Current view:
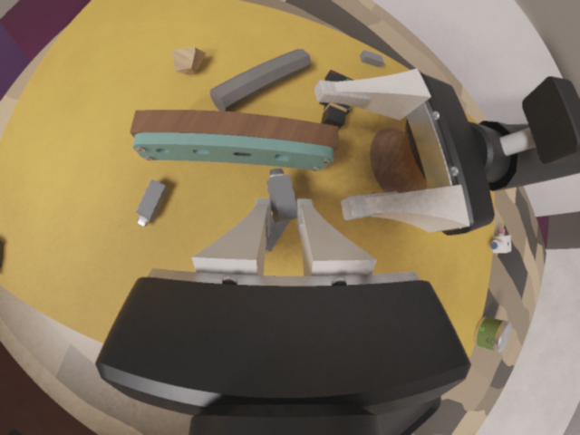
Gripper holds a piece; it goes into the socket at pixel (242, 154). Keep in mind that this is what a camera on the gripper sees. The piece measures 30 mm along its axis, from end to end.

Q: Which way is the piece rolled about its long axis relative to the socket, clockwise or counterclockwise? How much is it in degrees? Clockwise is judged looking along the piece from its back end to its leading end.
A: Can't tell exactly from this view: somewhere between 23° clockwise and 9° counterclockwise. A closer look or another angle would help.

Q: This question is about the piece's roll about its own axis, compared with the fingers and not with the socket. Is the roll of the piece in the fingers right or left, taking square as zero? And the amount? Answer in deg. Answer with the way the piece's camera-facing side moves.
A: Unclear from this view: somewhere between 2° right and 34° right. A closer look or another angle would help.

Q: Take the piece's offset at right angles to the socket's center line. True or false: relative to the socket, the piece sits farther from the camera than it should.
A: True

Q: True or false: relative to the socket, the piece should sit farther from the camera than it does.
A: False

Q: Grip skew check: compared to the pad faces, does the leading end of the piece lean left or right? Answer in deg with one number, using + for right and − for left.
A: -12

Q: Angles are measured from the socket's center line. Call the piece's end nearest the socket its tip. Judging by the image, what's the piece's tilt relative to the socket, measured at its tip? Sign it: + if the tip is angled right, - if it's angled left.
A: -12°

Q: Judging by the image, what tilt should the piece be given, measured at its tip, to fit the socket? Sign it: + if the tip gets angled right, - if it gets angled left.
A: 12°

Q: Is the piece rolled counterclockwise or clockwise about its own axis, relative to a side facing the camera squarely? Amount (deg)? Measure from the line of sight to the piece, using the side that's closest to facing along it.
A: Unclear from this view: probably between 38° clockwise and 7° clockwise. A closer look or another angle would help.

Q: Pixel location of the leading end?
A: x=276, y=169

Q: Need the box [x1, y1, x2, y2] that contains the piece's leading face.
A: [270, 168, 281, 170]

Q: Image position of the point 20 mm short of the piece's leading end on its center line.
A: x=282, y=202

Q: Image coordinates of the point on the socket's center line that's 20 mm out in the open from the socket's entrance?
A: x=240, y=188

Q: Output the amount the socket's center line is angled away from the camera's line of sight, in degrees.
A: 69

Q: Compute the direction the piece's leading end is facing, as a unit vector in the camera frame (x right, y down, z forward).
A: [-0.20, -0.98, 0.09]

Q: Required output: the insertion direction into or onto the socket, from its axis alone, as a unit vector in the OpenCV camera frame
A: [0.01, -1.00, 0.10]

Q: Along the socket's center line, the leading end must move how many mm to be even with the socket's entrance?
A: 7.2 mm

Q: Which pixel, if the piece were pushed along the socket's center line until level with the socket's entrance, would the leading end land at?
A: x=276, y=157

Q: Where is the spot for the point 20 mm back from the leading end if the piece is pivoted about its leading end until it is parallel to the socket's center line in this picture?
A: x=275, y=203

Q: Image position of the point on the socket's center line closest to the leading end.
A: x=241, y=166
